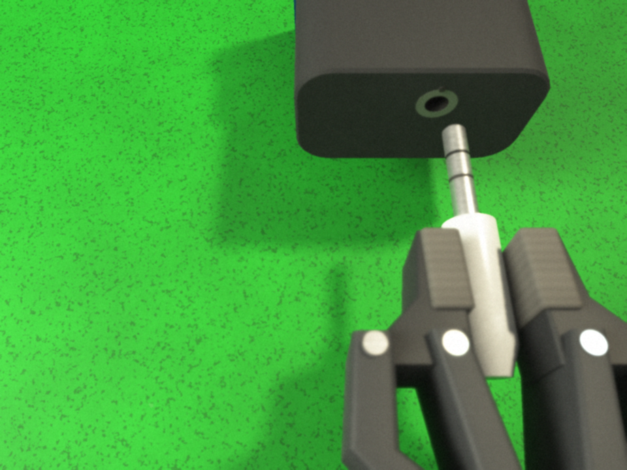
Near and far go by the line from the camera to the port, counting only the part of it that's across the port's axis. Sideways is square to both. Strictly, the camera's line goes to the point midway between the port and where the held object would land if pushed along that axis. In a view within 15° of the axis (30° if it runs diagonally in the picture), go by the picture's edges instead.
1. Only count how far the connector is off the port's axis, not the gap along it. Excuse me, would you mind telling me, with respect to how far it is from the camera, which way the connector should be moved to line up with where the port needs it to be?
Farther from the camera
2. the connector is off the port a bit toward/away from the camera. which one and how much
toward, 0.8 mm
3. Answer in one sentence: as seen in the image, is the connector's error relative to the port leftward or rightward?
Its error is rightward.
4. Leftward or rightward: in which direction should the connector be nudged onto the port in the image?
Leftward
